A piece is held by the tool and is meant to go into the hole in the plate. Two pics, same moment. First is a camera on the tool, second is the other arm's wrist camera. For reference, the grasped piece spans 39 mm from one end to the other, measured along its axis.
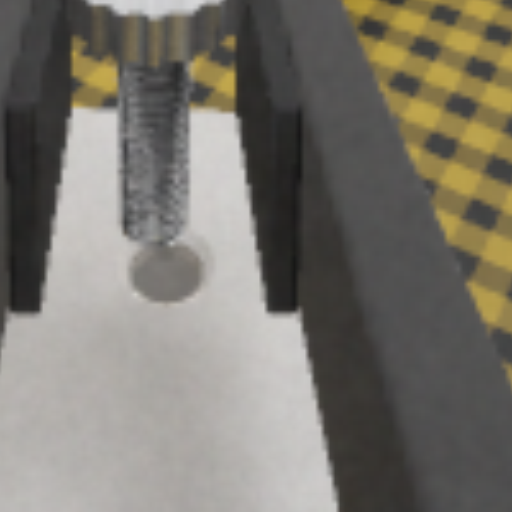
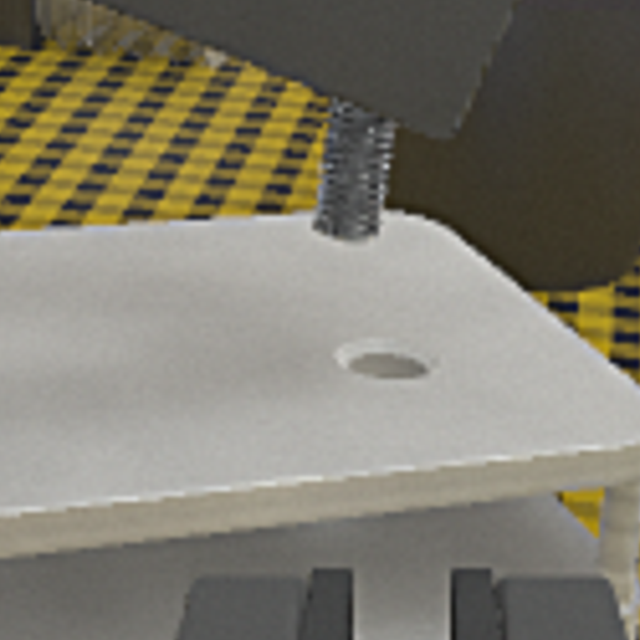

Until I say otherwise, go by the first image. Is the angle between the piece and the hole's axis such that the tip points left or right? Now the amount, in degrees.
0 degrees
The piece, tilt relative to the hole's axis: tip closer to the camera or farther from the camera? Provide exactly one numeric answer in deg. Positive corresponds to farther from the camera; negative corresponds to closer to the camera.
-3
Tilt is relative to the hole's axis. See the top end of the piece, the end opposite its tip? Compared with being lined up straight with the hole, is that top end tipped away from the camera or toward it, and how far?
Away from the camera, 3 degrees.
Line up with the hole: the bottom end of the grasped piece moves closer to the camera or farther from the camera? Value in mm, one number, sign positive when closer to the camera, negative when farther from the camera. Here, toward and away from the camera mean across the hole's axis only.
-6.0
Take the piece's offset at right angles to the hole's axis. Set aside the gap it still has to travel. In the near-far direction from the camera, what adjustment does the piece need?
Move it farther from the camera.
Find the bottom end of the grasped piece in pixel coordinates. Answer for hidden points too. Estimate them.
(154, 224)
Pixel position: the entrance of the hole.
(166, 263)
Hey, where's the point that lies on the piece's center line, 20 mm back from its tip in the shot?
(153, 95)
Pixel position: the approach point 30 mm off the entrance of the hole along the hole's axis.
(167, 98)
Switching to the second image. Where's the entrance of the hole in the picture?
(387, 358)
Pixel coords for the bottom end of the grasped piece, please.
(345, 232)
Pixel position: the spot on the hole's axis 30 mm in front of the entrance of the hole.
(409, 112)
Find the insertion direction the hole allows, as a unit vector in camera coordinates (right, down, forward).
[-0.08, 0.92, 0.39]
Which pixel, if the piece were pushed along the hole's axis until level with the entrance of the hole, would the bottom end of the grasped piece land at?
(335, 357)
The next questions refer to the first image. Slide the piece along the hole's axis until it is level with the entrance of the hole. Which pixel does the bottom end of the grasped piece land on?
(154, 305)
